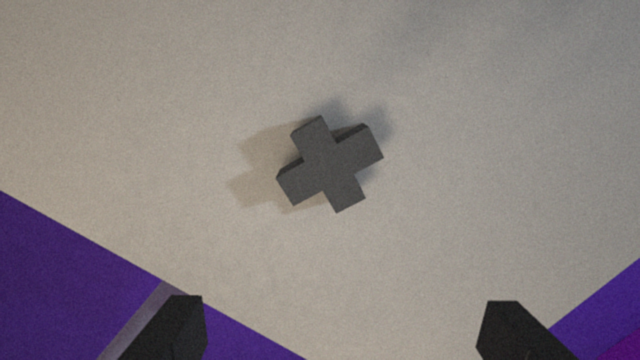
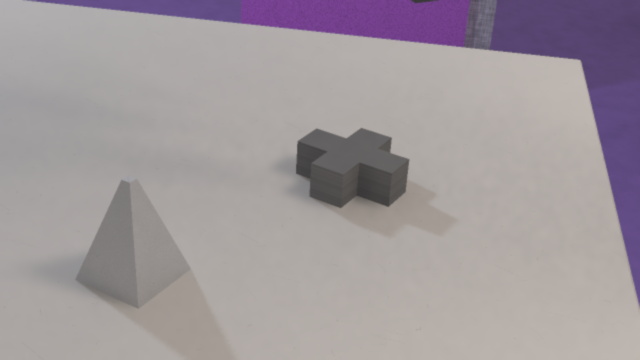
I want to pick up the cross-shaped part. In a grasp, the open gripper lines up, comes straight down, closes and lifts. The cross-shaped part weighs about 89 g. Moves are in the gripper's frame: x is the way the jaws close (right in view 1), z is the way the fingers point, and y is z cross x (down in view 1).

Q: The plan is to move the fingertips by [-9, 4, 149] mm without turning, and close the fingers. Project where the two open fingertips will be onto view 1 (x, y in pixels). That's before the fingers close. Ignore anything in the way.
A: [266, 182] and [368, 185]

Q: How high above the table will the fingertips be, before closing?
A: 11 mm

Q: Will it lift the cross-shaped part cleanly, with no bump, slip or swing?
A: Yes.

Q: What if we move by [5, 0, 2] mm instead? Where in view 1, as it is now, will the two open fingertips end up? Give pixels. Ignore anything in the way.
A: [223, 315] and [492, 319]

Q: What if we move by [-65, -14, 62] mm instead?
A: [125, 200] and [295, 204]
